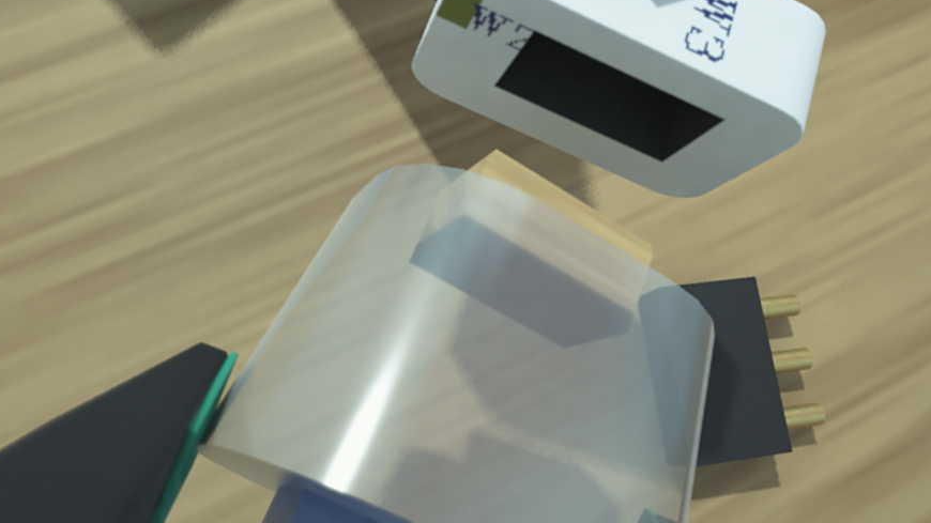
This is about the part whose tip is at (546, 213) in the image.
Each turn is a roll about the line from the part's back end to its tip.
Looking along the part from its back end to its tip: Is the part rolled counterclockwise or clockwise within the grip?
clockwise
